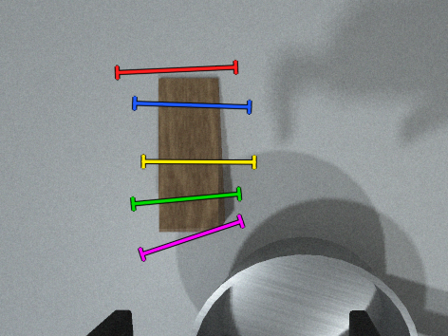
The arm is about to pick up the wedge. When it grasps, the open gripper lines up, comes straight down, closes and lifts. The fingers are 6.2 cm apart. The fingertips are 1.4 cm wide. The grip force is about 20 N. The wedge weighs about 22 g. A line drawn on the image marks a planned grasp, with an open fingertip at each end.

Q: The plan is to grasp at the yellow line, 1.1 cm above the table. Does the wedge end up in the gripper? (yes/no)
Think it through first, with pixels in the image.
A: Open fingertips: [143, 161] and [254, 162]
Way in: clear.
The fingers overlap it by 0.5 cm from their tips.
Width at the pads: 3.2 cm
Once gripped, the pads press on it head-on.
Weight: about 22 g
Center of mass: [191, 172], 0.7 cm horizontally from the middle of where it's gripped
The pads can hold that.
Answer: yes
